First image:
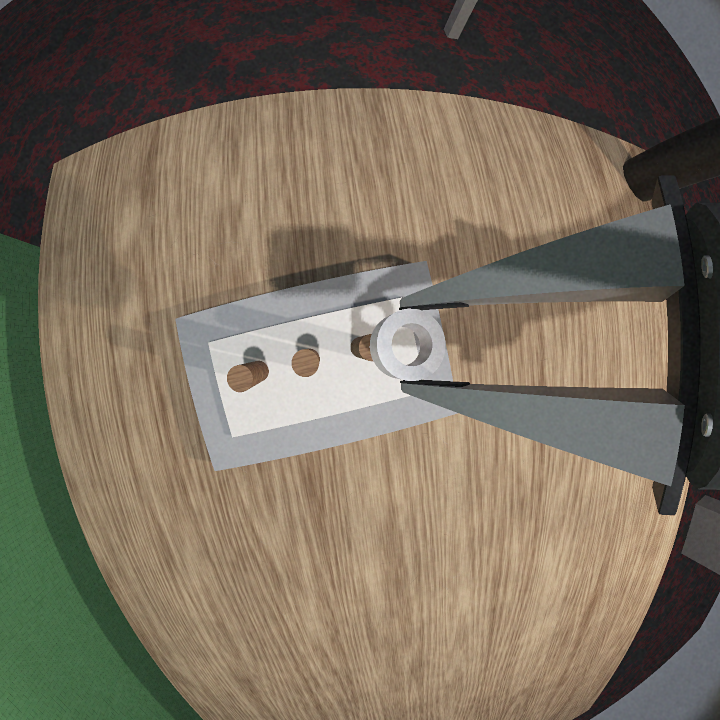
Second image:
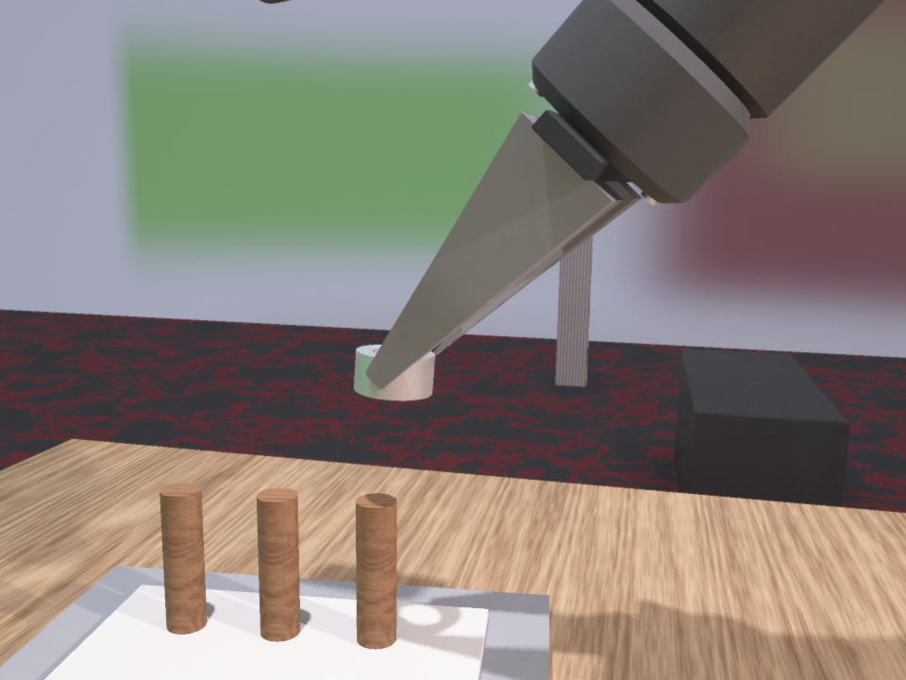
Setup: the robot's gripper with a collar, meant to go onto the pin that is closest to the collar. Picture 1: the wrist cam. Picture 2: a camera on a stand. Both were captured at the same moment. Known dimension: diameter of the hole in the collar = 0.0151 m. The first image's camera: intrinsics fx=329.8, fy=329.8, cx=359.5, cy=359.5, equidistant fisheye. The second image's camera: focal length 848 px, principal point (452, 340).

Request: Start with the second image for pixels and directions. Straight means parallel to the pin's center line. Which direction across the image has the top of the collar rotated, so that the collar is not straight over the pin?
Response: Right
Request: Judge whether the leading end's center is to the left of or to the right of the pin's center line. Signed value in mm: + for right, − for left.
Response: 5.5
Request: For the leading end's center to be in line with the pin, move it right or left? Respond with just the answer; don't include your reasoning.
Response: left
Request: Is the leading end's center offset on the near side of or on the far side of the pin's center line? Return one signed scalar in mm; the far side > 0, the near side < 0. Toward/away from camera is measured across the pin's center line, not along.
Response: -1.6
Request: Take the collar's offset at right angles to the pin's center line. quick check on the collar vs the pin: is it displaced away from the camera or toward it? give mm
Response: toward the camera, 1.6 mm
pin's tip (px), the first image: (372, 347)
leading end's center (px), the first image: (401, 346)
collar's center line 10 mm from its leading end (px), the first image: (409, 345)
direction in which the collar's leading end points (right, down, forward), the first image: [-0.16, 0.00, 0.99]
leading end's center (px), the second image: (393, 391)
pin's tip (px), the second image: (376, 500)
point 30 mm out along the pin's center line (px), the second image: (376, 413)
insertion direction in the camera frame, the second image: [-0.01, 0.98, 0.18]
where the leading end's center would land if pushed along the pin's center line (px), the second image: (392, 502)
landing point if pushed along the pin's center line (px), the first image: (383, 346)
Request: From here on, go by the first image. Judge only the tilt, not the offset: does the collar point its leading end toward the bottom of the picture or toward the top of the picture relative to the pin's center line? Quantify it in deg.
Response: down, 2.2°
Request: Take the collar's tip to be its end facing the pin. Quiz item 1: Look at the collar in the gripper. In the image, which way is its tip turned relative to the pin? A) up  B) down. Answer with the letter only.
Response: B
